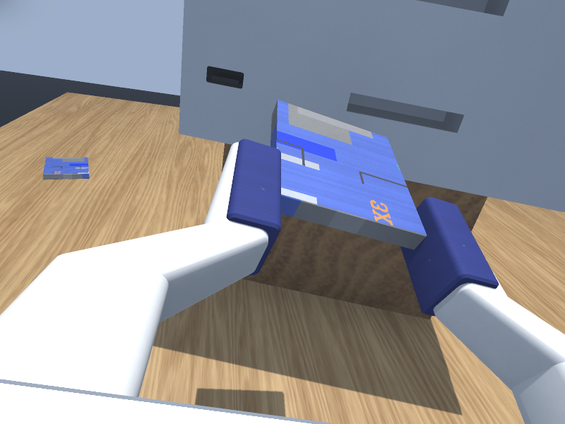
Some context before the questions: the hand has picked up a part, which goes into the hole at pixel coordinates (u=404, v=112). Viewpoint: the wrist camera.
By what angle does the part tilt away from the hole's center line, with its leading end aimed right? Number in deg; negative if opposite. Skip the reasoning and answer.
-6.7

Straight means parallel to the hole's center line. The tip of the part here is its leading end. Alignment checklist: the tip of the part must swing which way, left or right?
right

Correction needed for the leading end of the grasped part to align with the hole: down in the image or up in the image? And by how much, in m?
Up, 0.002 m

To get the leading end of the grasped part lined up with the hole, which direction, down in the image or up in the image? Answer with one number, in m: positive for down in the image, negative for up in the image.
-0.002

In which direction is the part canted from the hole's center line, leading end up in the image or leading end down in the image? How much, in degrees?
Up, 16.3 degrees

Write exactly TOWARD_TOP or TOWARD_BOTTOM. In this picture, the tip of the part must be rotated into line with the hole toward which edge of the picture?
TOWARD_BOTTOM

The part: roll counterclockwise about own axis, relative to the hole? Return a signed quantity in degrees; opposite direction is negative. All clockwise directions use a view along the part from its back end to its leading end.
-11.4

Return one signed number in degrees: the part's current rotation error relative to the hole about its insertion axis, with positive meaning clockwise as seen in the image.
11.4
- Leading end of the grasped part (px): [330, 126]
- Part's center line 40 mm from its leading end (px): [347, 212]
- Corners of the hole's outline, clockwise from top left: [350, 92], [464, 114], [457, 133], [346, 111]
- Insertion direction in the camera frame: [0.12, -0.43, 0.89]
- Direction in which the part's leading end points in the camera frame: [0.00, -0.67, 0.74]
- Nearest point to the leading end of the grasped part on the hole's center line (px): [412, 121]
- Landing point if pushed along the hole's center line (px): [330, 117]
